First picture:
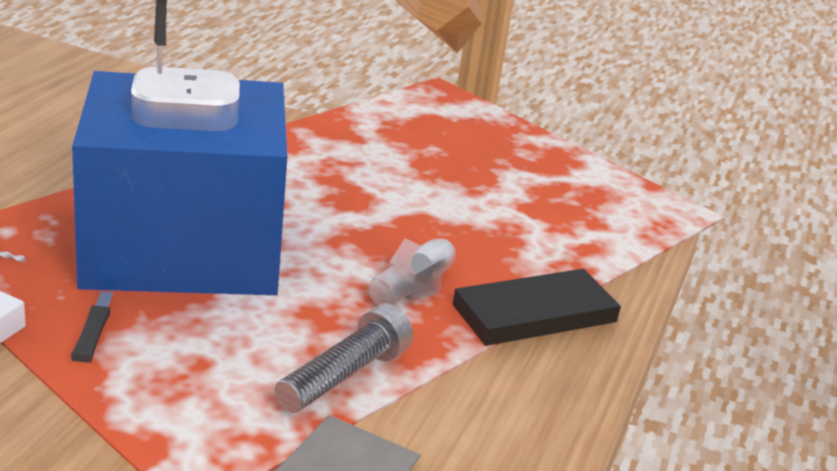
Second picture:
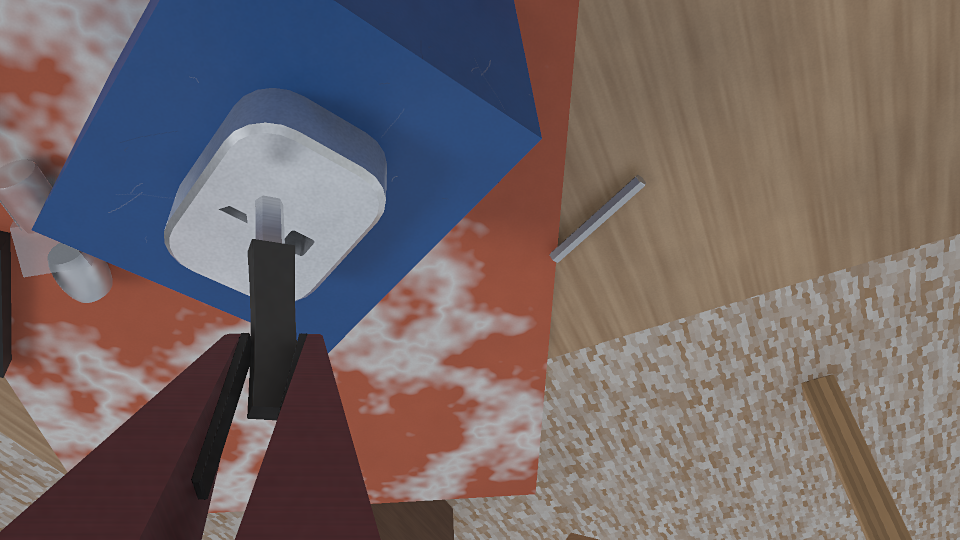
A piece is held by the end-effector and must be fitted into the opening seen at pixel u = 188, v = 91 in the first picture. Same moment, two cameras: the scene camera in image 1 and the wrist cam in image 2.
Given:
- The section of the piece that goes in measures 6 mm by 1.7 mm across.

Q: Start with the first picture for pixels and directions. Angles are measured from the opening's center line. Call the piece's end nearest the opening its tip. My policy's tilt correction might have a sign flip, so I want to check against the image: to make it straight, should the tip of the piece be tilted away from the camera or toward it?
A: The tip should be tilted away from the camera.
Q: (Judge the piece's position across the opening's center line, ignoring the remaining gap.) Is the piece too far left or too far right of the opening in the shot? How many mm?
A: Left, 14 mm
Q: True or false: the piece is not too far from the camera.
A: False
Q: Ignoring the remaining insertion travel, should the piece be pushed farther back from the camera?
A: No.
